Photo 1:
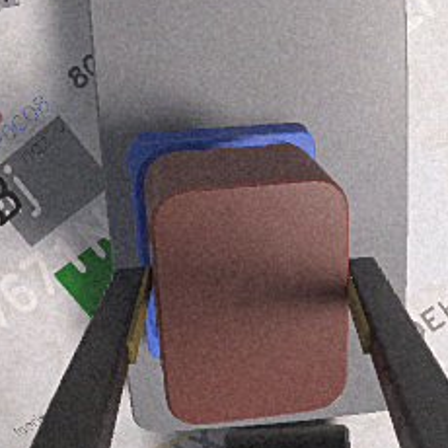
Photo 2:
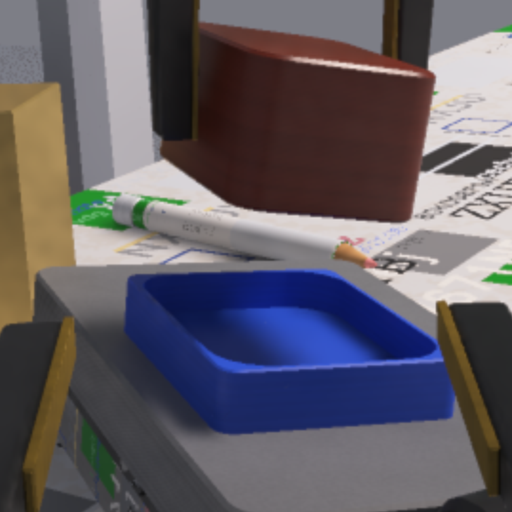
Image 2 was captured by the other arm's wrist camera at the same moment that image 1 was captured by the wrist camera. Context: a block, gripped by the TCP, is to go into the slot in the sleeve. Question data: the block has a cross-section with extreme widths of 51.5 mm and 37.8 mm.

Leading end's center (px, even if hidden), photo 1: [233, 257]
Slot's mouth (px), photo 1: [228, 251]
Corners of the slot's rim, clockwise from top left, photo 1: [132, 148], [310, 136], [315, 343], [153, 355]
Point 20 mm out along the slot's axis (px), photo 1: [233, 282]
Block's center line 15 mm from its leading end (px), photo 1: [244, 283]
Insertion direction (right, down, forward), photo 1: [-0.08, -0.24, 0.97]
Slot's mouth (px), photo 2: [283, 313]
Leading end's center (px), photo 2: [279, 187]
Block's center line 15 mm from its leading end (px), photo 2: [292, 112]
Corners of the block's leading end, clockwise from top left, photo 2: [154, 152], [314, 168], [419, 225], [236, 210]
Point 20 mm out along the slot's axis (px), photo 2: [291, 212]
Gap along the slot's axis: 23 mm
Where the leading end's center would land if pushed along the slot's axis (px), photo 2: [270, 301]
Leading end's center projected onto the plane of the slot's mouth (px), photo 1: [228, 223]
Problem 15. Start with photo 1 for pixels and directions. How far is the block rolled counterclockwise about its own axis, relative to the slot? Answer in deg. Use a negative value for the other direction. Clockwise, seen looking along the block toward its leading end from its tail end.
-1
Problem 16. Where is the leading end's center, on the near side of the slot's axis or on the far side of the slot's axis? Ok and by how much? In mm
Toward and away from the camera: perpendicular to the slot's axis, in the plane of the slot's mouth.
Near side, 8 mm
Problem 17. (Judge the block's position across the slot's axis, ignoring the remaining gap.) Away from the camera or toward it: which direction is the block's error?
Toward the camera.
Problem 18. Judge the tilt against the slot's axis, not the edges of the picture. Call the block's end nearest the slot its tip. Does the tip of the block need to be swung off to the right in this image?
Yes.
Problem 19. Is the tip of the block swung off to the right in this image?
No.
